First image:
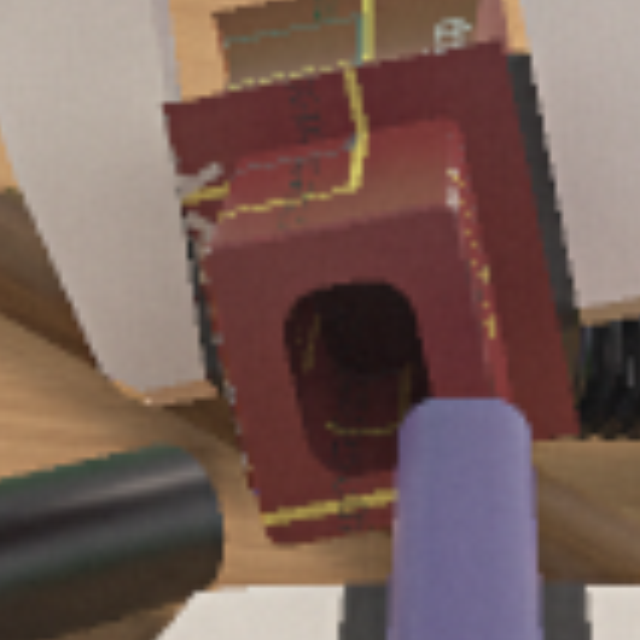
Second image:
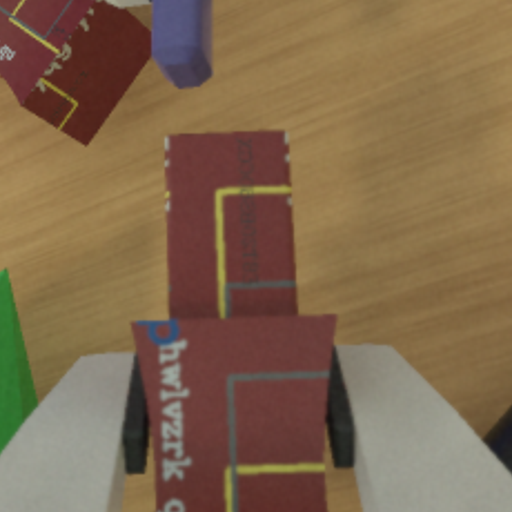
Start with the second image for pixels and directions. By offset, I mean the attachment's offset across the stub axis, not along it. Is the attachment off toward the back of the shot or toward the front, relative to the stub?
Toward the front
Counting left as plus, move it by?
6 mm
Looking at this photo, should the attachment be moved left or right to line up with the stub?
It should be moved left.
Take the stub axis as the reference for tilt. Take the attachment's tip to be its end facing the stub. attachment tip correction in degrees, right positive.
1.7
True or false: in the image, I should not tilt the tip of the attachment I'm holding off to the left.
True
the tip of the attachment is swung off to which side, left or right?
left
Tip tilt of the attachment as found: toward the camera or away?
As found, the tip is tilted 6.3° toward the camera.
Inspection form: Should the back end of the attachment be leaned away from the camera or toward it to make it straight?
The back end should be leaned 6.3° toward the camera.
